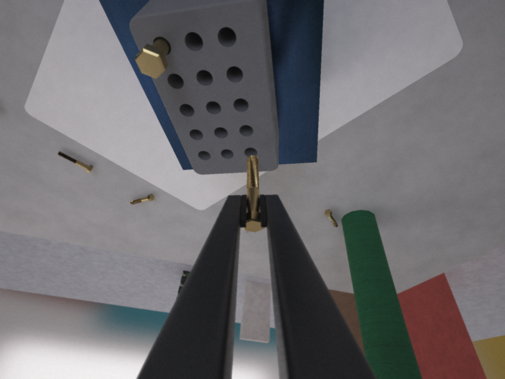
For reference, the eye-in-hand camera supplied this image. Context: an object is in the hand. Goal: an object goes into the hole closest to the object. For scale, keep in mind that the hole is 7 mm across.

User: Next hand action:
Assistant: Tilt the object's back end 4 degrees left, pivoting on its tip. Shift the object 1 mm left and 2 mm to the far side. Then guide it straight in.

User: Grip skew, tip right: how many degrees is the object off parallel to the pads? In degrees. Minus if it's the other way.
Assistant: 0

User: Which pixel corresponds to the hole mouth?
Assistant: (250, 152)

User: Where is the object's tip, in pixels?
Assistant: (252, 159)

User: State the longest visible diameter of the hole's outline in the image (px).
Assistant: 13

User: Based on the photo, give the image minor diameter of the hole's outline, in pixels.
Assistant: 10

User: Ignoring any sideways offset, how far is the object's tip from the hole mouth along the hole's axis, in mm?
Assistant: 7 mm

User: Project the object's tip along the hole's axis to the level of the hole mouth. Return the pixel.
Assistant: (253, 150)

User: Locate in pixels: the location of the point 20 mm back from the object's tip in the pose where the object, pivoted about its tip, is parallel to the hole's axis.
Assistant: (249, 188)

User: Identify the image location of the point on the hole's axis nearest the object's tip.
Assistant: (249, 161)
